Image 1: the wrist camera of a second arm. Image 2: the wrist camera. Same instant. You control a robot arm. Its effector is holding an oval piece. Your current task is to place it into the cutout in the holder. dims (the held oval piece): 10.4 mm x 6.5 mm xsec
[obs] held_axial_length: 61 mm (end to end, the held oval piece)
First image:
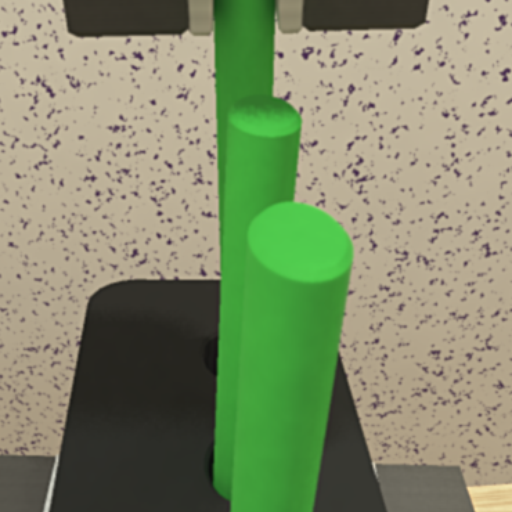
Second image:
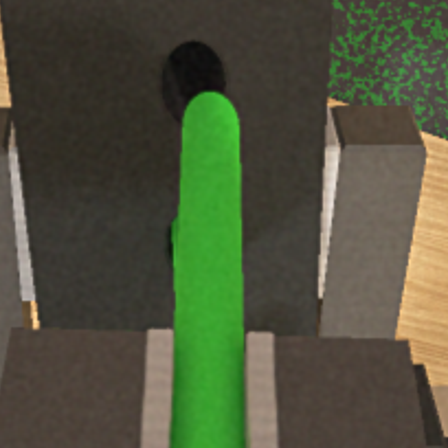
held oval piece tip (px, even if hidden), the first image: (244, 299)
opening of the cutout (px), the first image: (229, 353)
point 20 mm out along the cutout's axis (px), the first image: (236, 229)
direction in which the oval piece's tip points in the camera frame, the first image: [0.03, 0.71, 0.70]
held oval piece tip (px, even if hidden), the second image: (211, 127)
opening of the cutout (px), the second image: (193, 86)
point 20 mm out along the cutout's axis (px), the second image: (201, 174)
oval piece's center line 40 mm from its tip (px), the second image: (208, 388)
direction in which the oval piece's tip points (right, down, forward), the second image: [0.01, -0.65, 0.76]
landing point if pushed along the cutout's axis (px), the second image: (206, 88)
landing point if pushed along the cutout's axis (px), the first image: (240, 354)

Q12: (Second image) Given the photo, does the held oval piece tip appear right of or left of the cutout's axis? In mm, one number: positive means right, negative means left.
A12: 2

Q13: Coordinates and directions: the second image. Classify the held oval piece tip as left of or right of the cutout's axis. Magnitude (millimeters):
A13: right, 2 mm

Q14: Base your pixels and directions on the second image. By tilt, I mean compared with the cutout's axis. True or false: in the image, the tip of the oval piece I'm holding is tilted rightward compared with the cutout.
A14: True

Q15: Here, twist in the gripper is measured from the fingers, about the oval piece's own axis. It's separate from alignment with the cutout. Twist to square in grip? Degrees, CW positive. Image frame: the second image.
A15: +5°

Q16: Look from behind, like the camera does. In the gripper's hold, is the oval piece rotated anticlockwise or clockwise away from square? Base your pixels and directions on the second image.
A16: It's rotated anticlockwise by 5 degrees.

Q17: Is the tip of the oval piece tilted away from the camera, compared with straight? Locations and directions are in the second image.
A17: No

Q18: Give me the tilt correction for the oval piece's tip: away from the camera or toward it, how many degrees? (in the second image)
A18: Away from the camera, 6°

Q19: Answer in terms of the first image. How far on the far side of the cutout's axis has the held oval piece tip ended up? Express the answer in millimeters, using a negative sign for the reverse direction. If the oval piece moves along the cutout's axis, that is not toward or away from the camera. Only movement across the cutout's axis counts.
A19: 0
